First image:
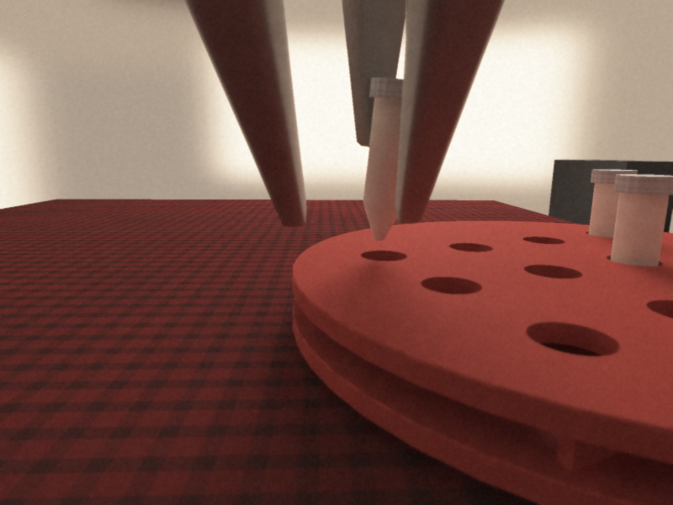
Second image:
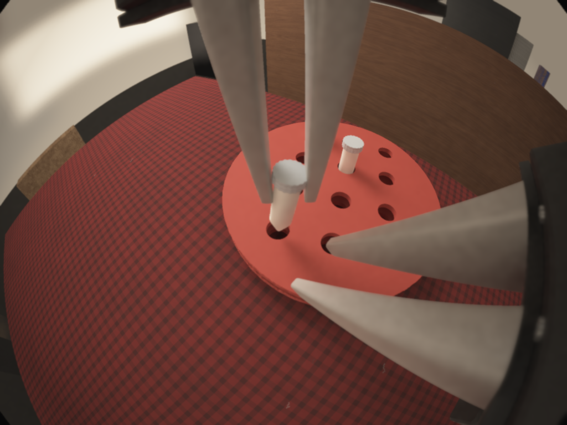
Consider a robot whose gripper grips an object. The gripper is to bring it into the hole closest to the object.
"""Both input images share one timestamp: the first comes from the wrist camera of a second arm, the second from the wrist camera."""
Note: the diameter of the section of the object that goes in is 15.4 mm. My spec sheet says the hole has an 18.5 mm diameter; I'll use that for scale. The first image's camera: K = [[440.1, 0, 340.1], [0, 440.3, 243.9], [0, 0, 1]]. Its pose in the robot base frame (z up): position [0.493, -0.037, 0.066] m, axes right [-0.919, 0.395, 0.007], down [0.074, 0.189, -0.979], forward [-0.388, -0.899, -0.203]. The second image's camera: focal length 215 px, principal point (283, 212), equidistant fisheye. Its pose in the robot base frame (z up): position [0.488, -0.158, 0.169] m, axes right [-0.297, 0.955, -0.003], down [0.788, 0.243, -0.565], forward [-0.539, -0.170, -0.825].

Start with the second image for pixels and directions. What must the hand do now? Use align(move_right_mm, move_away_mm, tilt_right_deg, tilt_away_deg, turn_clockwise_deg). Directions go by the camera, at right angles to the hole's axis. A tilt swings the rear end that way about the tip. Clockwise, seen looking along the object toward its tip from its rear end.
align(-0.6, 3.9, -7, 0, 0)
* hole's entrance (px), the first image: (383, 255)
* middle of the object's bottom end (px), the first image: (378, 239)
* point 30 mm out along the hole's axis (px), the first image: (385, 179)
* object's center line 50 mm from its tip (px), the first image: (395, 104)
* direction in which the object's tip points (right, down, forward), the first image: [-0.09, 0.95, 0.29]
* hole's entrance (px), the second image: (278, 229)
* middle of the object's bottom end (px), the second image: (278, 228)
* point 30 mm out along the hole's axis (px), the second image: (276, 205)
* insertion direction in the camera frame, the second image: [0.00, 0.57, 0.83]
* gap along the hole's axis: 7.2 mm
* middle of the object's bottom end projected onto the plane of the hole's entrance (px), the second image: (279, 233)
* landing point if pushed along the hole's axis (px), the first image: (378, 257)
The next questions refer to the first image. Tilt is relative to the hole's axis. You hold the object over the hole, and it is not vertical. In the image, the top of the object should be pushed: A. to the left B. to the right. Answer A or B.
A
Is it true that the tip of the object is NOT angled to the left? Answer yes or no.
no
